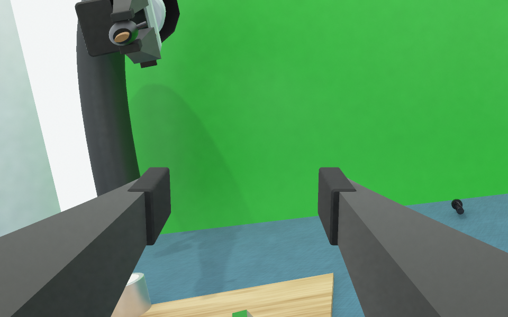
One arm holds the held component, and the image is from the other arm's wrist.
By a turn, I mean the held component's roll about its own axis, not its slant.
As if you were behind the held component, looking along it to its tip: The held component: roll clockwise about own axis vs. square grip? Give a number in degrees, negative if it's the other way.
+11

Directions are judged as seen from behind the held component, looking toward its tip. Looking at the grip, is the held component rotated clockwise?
yes

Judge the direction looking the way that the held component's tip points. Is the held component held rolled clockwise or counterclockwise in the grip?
clockwise
